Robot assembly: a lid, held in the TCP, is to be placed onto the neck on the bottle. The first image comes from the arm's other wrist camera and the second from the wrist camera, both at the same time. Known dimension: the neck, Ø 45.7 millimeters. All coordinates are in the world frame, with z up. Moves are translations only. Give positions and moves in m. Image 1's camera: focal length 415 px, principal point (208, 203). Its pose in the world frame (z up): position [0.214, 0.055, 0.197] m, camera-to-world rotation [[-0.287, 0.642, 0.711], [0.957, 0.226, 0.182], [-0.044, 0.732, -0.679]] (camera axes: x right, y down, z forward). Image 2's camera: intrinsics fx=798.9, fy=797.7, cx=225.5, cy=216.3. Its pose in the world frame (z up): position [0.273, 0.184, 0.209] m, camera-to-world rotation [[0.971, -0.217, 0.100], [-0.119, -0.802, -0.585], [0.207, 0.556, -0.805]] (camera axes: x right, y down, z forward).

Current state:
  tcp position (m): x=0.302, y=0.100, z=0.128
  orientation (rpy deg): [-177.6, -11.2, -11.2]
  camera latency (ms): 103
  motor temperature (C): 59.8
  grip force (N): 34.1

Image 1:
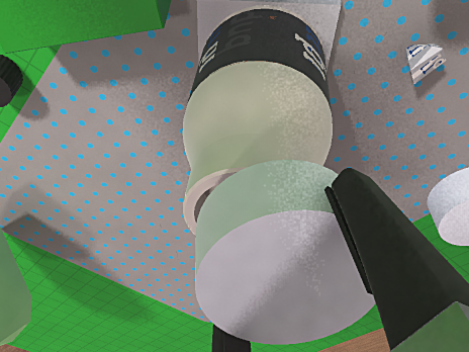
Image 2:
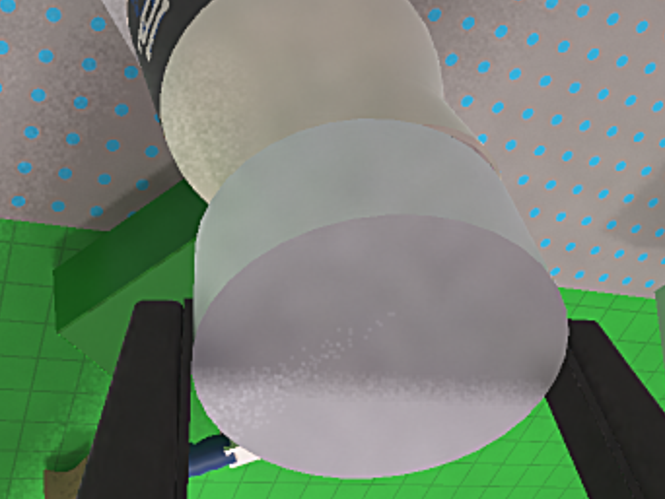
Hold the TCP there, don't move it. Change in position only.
x=0.000, y=0.000, z=0.000
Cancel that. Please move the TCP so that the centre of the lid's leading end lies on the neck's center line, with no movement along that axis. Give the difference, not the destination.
x=0.009, y=-0.007, z=-0.001
